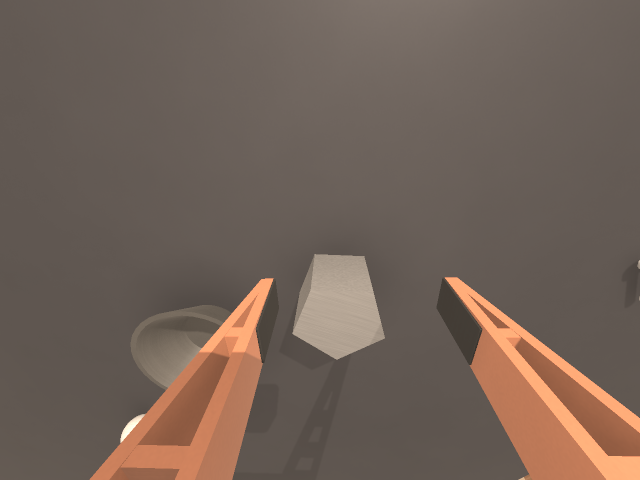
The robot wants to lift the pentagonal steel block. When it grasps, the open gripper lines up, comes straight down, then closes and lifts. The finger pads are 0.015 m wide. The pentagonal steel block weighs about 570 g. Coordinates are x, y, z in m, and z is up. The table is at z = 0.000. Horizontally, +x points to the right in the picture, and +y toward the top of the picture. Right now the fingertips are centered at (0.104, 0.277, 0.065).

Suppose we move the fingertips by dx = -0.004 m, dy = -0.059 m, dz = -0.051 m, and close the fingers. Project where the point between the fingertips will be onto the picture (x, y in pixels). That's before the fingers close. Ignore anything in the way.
(338, 317)

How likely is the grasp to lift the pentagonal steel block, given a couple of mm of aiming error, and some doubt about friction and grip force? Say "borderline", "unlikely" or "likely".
unlikely
